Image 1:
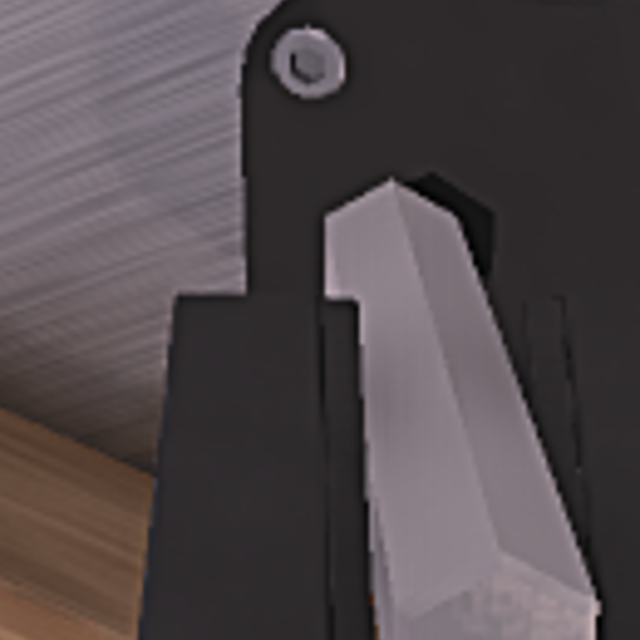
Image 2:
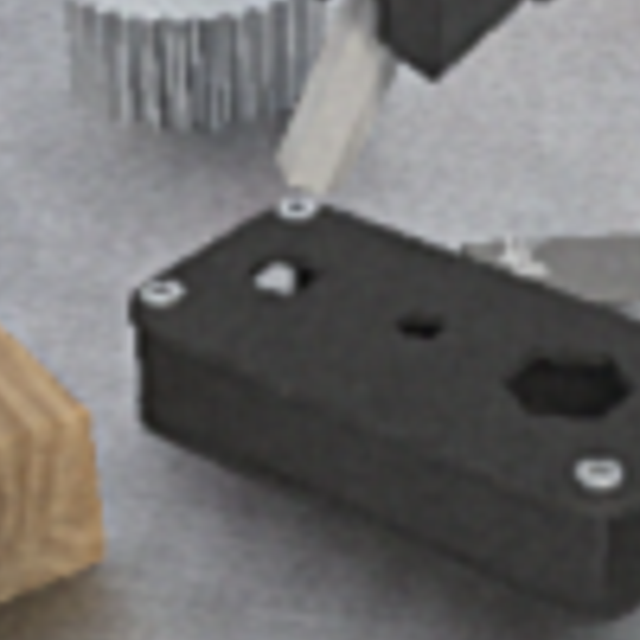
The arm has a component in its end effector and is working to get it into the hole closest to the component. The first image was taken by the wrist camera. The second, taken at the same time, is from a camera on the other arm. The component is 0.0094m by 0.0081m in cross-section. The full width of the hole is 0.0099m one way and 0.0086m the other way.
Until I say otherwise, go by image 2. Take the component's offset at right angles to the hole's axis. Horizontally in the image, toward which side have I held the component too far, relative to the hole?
The right.

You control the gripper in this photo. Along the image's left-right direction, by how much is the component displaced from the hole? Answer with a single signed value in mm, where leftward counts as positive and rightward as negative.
-3 mm

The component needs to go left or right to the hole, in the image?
Left

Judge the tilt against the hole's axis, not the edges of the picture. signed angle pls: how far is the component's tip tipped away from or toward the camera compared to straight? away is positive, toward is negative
+7.0°

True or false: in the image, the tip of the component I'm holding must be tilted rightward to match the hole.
True

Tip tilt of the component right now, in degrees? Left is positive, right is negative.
+20.3°

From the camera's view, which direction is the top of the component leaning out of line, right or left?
Right

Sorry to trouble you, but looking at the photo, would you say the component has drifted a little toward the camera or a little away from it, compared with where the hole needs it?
away
